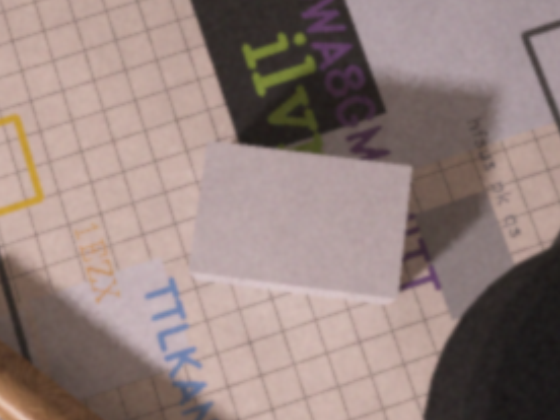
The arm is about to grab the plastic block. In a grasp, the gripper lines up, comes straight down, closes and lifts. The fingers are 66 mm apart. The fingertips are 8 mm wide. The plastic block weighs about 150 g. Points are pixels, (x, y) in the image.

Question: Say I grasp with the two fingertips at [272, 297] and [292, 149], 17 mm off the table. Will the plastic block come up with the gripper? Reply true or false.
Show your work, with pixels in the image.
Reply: Way in: clear.
The fingers overlap it by 18 mm from their tips.
Width at the pads: 55 mm
Once gripped, the pads press on it head-on.
Weight: about 150 g
Center of mass: [299, 225], 8 mm horizontally from the middle of where it's gripped
The pads can hold that.
Answer: true
